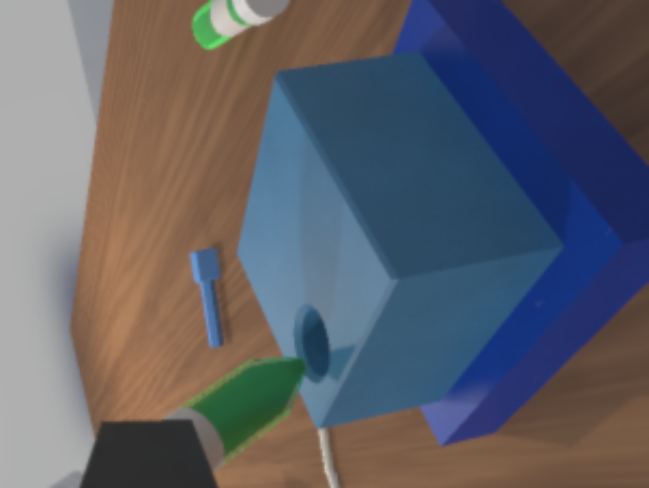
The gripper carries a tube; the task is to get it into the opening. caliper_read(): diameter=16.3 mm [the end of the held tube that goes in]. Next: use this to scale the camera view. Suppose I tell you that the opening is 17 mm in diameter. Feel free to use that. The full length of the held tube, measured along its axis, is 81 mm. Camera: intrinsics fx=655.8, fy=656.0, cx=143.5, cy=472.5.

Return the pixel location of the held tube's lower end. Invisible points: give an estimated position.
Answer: (301,363)
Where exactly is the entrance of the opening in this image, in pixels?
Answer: (310,344)
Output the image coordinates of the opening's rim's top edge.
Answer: (305,310)
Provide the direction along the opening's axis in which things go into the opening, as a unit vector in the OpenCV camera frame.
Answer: [0.96, -0.22, 0.15]
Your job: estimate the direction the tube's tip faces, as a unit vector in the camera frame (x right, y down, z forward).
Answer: [0.71, -0.51, 0.48]
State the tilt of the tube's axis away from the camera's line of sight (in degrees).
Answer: 44.9
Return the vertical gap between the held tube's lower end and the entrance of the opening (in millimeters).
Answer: 2.8
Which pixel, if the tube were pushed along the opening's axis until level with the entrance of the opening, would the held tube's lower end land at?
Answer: (311,361)
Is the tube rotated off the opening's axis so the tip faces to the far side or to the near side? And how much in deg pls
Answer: 24.5° to the far side
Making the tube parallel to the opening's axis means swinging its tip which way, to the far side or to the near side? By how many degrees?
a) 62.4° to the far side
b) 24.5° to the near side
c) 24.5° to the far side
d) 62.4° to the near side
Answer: b
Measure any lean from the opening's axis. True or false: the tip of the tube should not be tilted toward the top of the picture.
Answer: True
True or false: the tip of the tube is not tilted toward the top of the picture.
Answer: False
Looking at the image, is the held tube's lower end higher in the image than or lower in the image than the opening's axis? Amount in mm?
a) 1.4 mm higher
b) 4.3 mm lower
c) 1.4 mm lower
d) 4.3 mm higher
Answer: b
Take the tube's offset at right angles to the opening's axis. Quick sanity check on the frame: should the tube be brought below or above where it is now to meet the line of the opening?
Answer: Above
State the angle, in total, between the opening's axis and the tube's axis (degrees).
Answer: 29.4
